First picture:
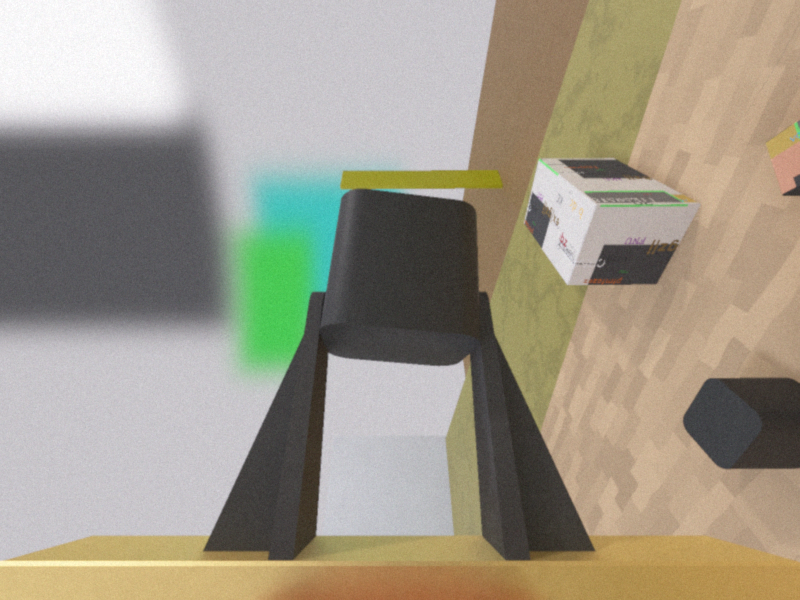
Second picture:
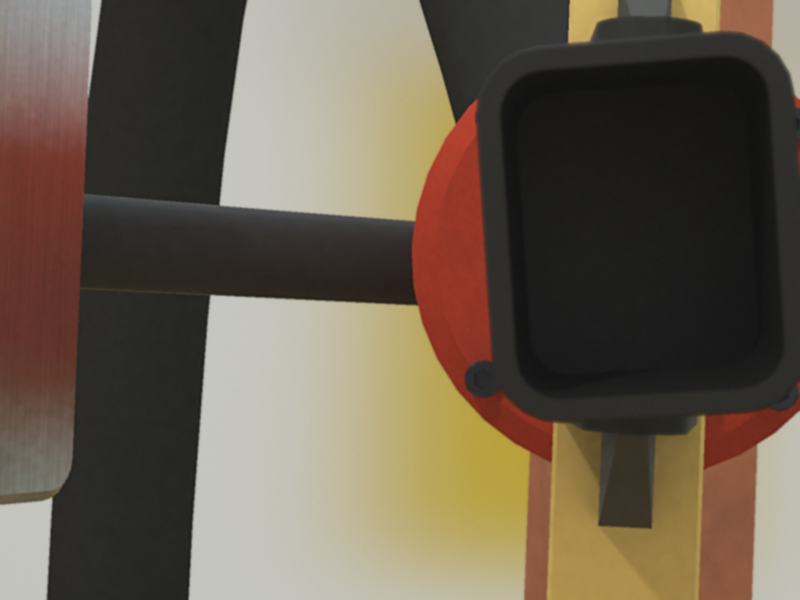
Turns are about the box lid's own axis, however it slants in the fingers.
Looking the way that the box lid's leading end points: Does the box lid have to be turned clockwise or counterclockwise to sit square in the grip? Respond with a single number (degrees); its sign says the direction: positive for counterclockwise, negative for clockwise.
5.8
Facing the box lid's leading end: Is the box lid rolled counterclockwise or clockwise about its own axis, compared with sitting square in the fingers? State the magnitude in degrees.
5.8° counterclockwise
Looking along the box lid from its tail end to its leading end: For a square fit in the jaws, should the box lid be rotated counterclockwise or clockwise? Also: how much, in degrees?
5.8° counterclockwise
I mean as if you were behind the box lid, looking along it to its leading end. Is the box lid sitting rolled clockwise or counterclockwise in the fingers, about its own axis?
Clockwise
